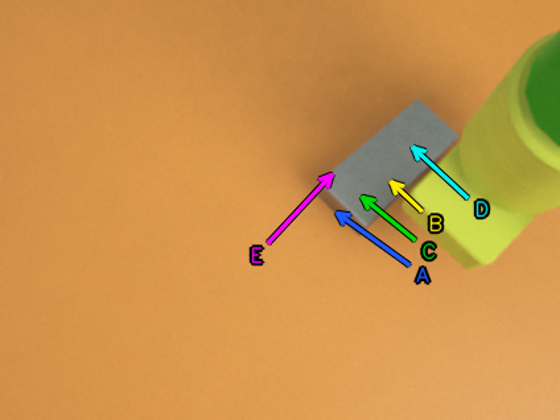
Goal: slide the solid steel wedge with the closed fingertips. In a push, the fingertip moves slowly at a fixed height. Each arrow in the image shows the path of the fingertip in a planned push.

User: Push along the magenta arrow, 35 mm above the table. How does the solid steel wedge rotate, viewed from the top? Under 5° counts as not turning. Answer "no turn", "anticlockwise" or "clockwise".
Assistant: clockwise
